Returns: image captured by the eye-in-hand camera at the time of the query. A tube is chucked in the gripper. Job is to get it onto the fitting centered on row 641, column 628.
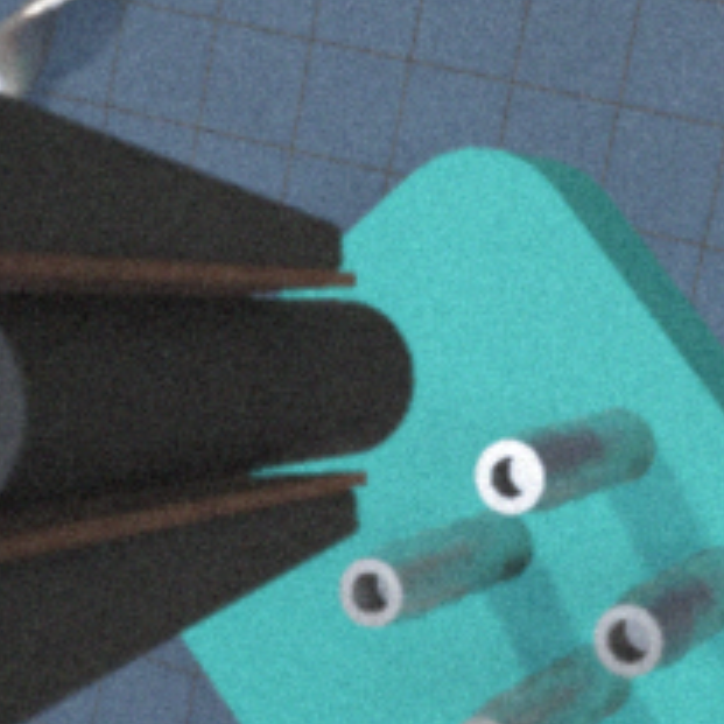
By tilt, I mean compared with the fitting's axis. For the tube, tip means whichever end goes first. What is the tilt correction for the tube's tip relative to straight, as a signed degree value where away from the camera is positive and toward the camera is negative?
-2°

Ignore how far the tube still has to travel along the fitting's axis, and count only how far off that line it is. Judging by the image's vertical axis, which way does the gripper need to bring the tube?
Down

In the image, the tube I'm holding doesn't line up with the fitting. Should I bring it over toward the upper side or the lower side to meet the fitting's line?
lower

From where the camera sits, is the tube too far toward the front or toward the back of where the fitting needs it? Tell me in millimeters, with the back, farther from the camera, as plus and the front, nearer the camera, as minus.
+3.7 mm

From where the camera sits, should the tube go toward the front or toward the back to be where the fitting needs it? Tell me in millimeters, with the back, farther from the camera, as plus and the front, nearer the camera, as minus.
-3.7 mm
